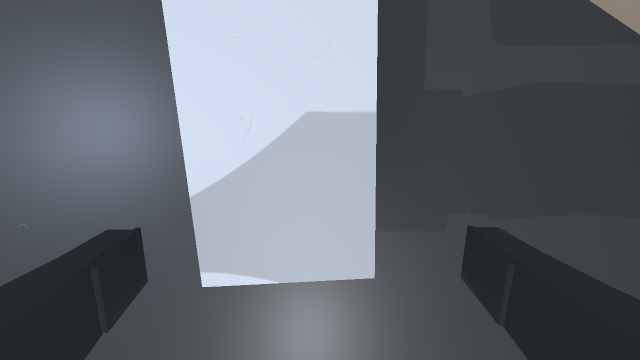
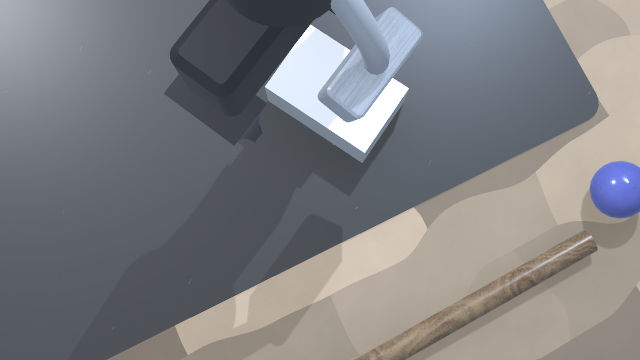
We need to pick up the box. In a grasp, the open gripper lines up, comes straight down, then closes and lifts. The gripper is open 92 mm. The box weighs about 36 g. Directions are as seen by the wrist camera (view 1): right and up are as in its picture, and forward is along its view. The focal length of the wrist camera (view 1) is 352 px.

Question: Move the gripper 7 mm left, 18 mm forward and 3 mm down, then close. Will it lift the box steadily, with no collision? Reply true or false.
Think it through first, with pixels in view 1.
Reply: Open fingertips: (151, 253) and (423, 251)
Their height above the table: 21 mm
Way in: clear.
The fingers overlap it by 15 mm from their tips.
Width at the pads: 51 mm
Once gripped, the pads press on it head-on.
Weight: about 36 g
Center of mass: (284, 143), 36 mm horizontally from the middle of where it's gripped
The pads can hold that.
Answer: true
